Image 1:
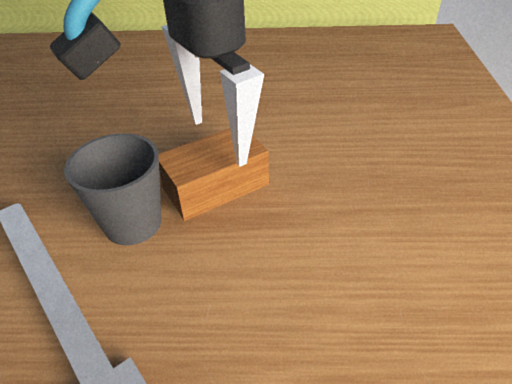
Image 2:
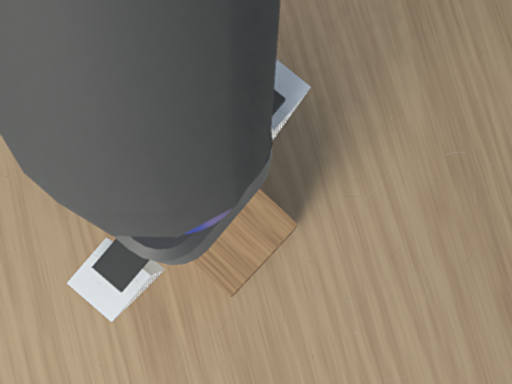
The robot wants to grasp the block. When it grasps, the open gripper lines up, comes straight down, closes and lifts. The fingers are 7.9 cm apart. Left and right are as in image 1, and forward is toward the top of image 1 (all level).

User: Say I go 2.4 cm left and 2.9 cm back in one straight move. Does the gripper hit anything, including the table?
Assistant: No
